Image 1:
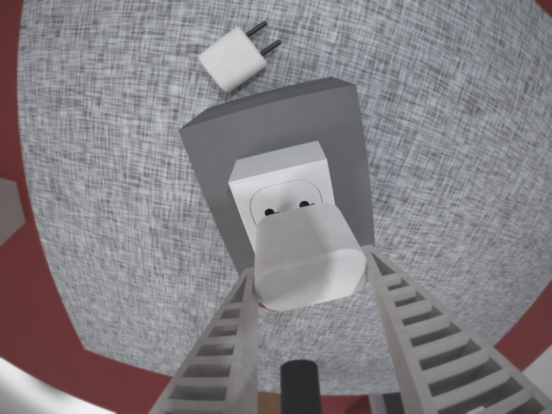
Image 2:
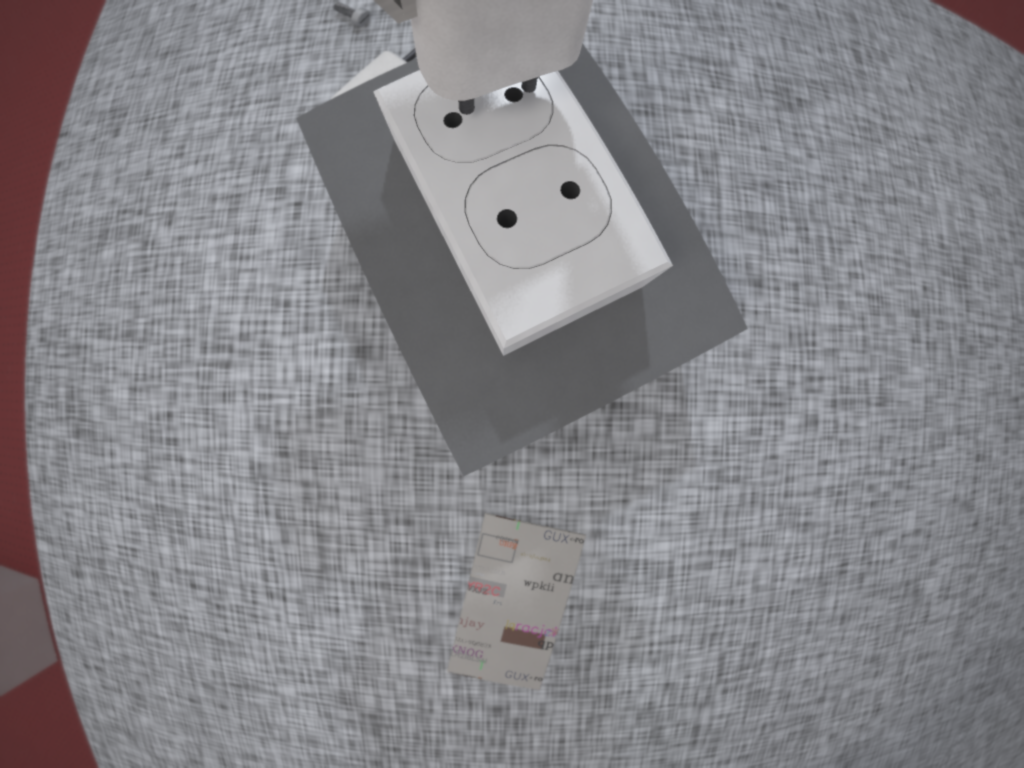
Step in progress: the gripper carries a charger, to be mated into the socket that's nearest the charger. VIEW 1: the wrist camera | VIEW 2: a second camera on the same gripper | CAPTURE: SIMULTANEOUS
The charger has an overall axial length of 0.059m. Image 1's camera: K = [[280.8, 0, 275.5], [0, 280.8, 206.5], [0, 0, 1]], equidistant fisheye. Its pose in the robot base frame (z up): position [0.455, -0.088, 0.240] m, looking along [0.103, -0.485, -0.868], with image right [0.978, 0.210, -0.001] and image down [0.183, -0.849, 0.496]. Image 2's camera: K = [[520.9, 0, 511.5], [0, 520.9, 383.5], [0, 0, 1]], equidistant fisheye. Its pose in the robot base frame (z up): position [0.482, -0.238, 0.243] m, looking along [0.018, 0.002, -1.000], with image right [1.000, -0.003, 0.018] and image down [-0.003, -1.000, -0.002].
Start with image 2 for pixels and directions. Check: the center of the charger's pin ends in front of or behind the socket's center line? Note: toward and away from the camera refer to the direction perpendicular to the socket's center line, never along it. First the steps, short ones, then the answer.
Image 2: leading end at (498, 98), socket at (483, 106)
Image 1: leading end at (295, 210), socket at (286, 209)
Let g be the gap along the axis, d the offset away from image 2's camera, and s the offset to the right in image 2
s ≈ 4.2 mm
In image 2 it looks 2.2 mm out along the axis: 0.51 g + 0.86 d - 0.02 s = 2.2
In image 1 it looks 1.2 mm out along the axis: 0.5 g - 0.84 d + 0.21 s = 1.2
Solving: g = 2.6 mm, d = 1.1 mm
Answer: behind
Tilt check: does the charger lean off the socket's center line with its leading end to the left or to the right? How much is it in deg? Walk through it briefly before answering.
Leading end at (498, 98)
30 mm back along its center line: (501, 25)
If it were straight, that would be at (497, 34)
The difference has a component of 4.4 px to the right
At about 4.38 px/mm, that's 4.4 / 4.38 = 1.0 mm
Its back end leans asin(1.0 / 30) = 2° that way, so its leading end points to the left
Answer: 2° left
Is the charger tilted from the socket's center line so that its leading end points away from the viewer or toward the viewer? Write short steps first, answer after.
If it were straight, the charger would be seen about 32° from end-on
It's seen about 37° from end-on
Its back end leans 37 - 32 = 5° away from the viewer, so its leading end points toward the viewer
Answer: toward
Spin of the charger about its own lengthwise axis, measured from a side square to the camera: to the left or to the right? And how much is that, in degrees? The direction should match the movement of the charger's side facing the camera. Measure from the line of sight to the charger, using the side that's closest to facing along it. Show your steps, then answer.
Across its leading end, its midline runs from (459, 112) to (535, 85)
Square to the camera, that would run from (456, 97) to (539, 100)
So it's rolled about 27° to the right
Answer: 27° right
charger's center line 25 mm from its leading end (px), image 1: (301, 235)
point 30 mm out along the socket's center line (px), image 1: (289, 243)
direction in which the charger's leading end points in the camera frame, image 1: [-0.05, -0.42, 0.90]
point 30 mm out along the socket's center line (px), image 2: (479, 44)
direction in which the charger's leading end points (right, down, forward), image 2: [-0.05, 0.09, 0.99]
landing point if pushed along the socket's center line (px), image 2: (498, 102)
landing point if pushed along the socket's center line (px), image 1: (295, 208)
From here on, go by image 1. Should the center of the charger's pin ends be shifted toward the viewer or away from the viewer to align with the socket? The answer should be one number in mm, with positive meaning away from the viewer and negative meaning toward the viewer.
0.0
